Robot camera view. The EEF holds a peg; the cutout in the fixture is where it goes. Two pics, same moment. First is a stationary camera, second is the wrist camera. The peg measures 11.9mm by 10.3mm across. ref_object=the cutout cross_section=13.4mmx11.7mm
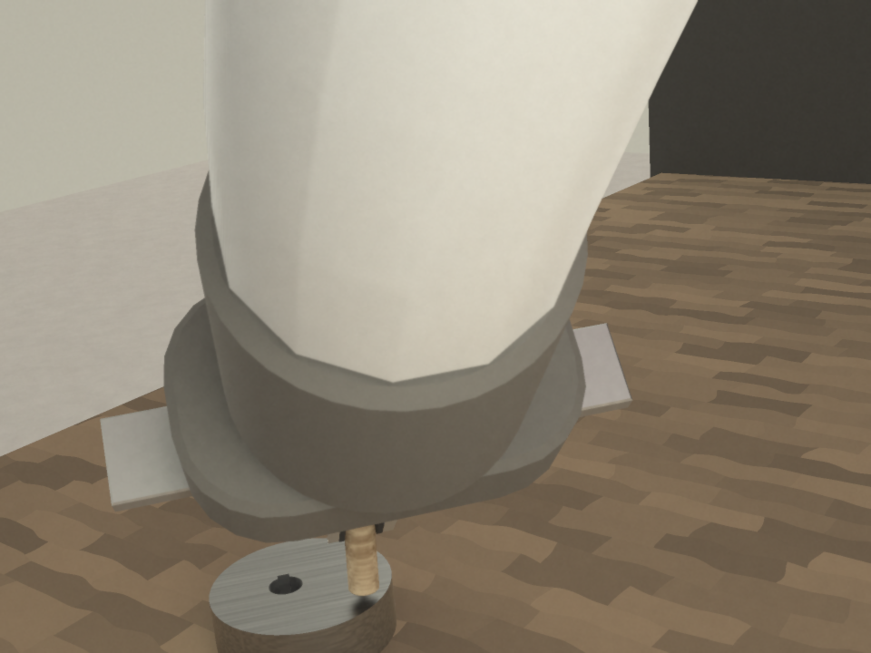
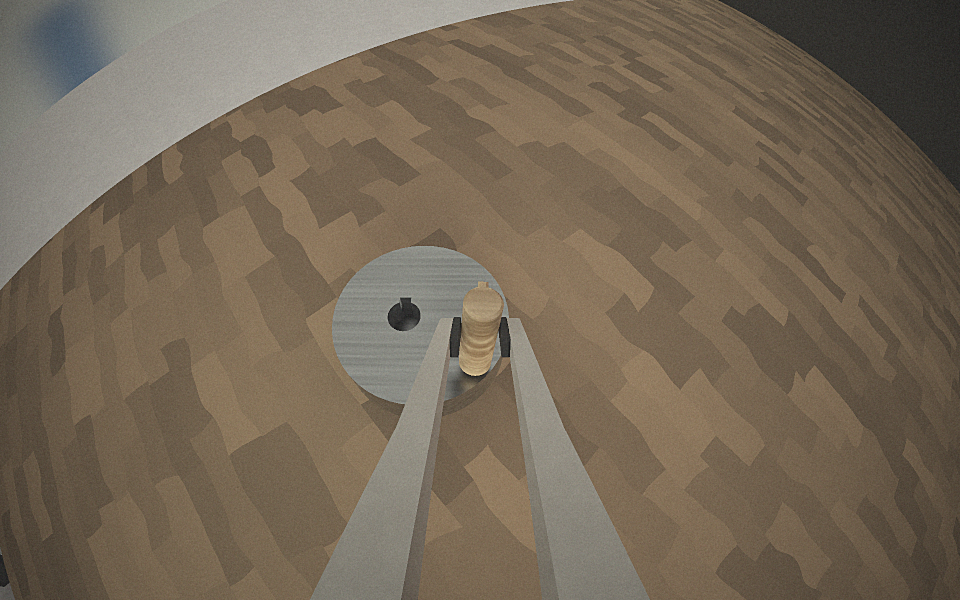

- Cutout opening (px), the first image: (285, 585)
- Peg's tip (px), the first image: (364, 589)
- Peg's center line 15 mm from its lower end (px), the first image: (360, 547)
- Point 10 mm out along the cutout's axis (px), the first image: (282, 559)
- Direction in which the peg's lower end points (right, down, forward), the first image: [0.06, 0.97, 0.22]
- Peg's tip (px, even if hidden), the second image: (474, 362)
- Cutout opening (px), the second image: (404, 316)
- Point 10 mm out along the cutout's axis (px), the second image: (400, 301)
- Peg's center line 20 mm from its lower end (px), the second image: (479, 330)
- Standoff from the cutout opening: 3.1 mm
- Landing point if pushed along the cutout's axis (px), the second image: (474, 365)
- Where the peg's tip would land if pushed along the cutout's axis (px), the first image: (365, 597)
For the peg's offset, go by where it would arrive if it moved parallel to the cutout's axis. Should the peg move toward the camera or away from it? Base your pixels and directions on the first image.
away
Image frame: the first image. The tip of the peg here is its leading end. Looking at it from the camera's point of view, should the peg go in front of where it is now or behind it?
behind
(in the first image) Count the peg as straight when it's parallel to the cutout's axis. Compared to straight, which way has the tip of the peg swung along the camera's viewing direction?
Toward the camera
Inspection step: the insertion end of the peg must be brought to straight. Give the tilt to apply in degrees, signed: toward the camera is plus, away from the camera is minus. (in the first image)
-5°
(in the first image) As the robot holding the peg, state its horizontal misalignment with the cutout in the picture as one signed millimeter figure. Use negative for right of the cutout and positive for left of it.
-25.9 mm
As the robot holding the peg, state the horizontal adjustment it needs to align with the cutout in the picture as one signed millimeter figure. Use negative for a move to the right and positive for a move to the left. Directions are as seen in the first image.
+25.9 mm
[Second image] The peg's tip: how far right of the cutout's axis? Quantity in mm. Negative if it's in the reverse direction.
21.3
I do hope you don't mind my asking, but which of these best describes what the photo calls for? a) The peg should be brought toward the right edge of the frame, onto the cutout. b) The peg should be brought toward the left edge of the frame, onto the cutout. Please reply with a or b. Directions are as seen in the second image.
b
